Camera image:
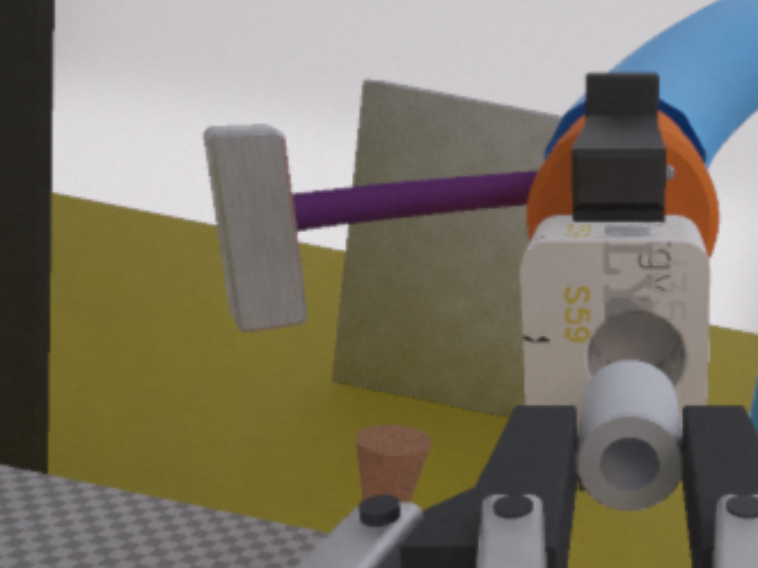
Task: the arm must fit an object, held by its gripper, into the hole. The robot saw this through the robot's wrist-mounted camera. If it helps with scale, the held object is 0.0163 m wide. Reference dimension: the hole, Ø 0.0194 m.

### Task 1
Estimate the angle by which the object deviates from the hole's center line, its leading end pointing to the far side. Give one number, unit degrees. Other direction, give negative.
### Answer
0
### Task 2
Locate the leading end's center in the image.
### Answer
[629, 404]
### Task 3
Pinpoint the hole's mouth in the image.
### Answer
[636, 359]
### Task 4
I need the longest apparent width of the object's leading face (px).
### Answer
95 px
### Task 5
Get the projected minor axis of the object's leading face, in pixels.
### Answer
87 px
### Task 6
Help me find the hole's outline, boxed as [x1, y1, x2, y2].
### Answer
[587, 312, 685, 404]
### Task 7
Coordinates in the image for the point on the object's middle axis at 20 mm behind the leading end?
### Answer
[629, 458]
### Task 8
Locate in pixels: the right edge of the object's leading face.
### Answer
[677, 404]
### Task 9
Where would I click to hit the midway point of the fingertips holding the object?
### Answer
[629, 443]
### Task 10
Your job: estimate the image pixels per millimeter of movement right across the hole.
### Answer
5.1
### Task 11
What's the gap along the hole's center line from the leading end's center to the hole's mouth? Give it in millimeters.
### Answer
22 mm
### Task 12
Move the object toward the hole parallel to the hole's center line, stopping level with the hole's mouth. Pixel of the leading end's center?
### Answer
[629, 359]
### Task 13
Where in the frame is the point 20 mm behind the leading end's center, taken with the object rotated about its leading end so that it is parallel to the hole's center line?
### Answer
[629, 458]
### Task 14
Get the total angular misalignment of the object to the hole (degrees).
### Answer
0°
